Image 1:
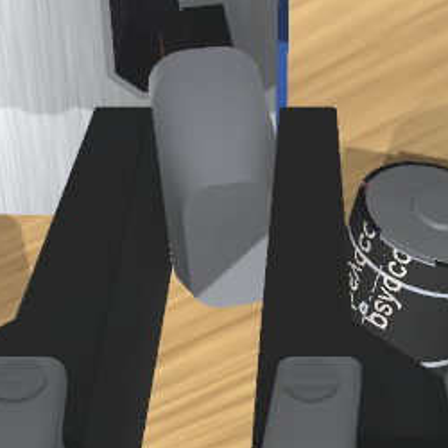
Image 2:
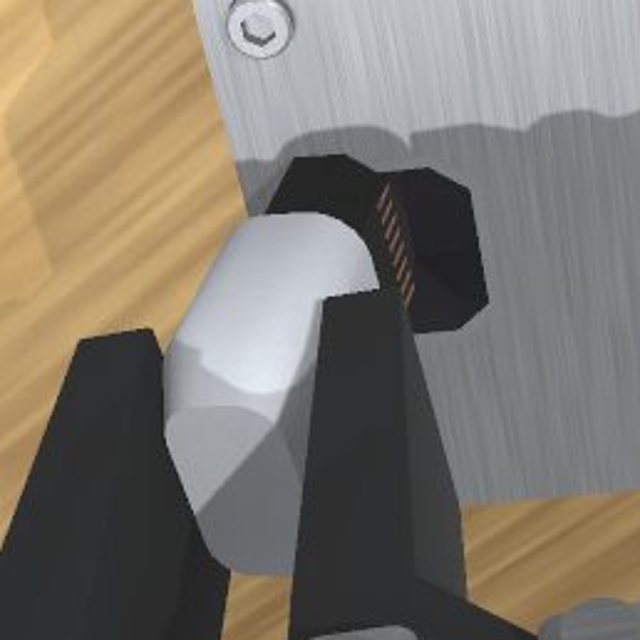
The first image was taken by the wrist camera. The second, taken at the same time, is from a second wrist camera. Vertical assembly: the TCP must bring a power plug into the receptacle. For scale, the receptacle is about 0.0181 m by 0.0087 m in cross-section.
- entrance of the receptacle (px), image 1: (146, 32)
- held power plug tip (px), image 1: (196, 65)
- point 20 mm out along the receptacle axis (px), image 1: (130, 122)
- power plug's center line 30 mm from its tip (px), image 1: (224, 208)
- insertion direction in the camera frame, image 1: [-0.05, -0.66, 0.75]
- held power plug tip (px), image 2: (360, 236)
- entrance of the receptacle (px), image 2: (434, 252)
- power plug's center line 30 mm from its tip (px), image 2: (269, 440)
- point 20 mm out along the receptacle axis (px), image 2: (422, 378)
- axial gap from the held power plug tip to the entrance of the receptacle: 1.8 mm
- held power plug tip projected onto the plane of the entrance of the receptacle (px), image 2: (361, 226)
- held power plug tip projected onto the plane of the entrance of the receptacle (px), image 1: (196, 58)
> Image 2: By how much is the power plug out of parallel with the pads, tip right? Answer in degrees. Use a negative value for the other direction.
12
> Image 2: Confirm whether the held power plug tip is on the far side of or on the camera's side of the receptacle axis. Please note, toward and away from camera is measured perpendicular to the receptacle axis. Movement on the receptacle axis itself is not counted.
camera's side
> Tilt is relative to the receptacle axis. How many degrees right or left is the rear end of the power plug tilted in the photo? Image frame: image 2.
9° left.
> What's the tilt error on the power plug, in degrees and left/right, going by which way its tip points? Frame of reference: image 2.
9° right
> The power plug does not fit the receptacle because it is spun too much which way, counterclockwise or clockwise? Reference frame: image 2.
counterclockwise
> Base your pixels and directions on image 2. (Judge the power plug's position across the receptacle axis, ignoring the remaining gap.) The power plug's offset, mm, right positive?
-7.1 mm
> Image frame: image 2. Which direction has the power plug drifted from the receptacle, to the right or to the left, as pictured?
It has drifted to the left.
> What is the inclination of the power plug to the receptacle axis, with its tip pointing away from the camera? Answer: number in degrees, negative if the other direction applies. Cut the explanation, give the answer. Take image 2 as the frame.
-3
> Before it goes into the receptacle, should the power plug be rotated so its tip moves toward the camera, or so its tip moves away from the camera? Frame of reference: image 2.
It should be rotated so its tip moves away from the camera.
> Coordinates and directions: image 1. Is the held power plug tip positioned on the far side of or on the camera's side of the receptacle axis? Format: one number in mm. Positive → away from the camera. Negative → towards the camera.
2.5
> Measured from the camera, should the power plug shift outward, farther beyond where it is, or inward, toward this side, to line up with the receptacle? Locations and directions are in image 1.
Inward
